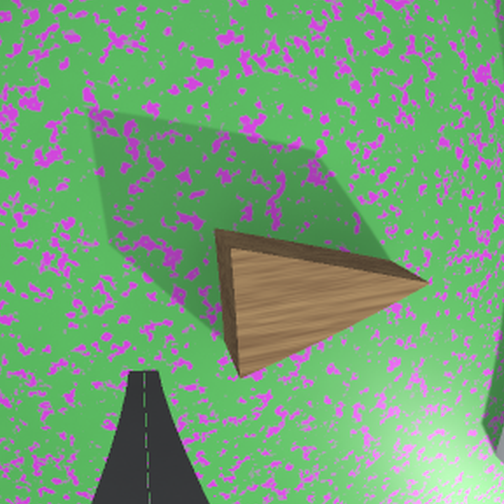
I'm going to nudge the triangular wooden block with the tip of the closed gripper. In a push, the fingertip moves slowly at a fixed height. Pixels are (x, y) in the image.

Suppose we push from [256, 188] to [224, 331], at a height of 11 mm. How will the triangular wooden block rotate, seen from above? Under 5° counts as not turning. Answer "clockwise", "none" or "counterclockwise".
counterclockwise
